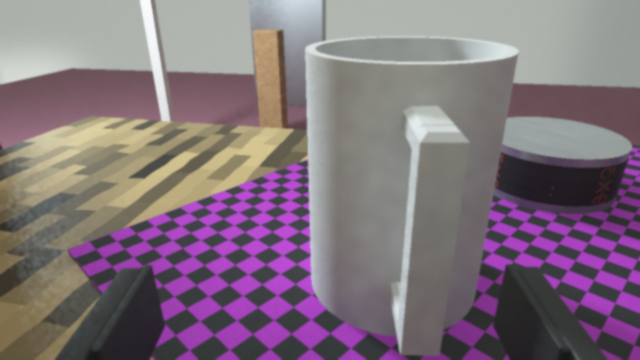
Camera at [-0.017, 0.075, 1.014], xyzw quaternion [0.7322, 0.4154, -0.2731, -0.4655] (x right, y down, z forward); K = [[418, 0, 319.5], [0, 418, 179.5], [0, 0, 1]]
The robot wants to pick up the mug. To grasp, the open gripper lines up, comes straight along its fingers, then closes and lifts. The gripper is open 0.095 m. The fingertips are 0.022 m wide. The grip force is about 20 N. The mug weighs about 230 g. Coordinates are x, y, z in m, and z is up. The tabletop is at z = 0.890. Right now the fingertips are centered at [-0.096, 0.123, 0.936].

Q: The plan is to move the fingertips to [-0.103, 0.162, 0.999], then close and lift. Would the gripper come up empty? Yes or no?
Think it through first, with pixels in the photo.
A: Open fingertips: [261, 48] and [613, 43]
Their height above the table: 0.109 m
Way in: clear.
Between the pads: nothing. They close 0.004 m short of it.
Answer: Yes
